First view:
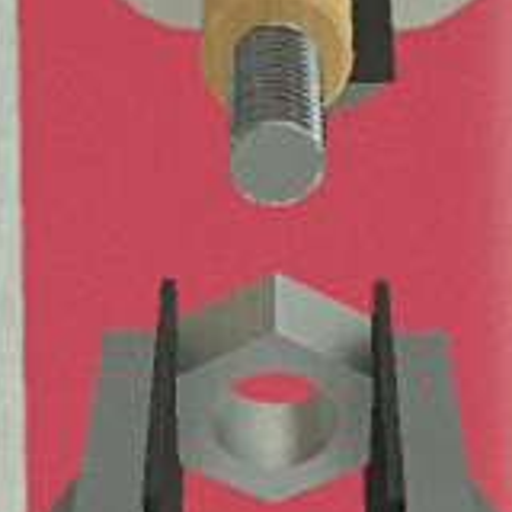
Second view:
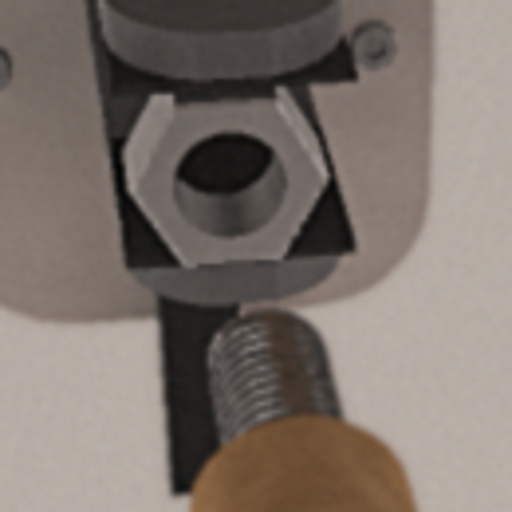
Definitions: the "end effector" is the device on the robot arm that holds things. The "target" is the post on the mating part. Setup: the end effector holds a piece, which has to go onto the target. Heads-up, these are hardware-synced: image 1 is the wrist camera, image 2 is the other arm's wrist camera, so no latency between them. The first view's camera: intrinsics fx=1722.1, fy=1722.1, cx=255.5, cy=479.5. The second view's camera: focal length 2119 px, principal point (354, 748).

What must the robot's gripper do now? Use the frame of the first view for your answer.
It's lined up and straight, so slide it straight on.
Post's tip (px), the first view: (275, 164)
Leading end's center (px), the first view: (274, 357)
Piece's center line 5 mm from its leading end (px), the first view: (274, 403)
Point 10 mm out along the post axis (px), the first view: (274, 236)
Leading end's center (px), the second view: (229, 185)
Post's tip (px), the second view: (267, 358)
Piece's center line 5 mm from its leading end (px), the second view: (223, 155)
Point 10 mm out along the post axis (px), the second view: (251, 282)
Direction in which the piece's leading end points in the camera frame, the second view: [0.14, 0.66, -0.74]
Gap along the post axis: 24.5 mm
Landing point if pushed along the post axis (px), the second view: (267, 359)
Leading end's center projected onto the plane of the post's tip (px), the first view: (275, 164)
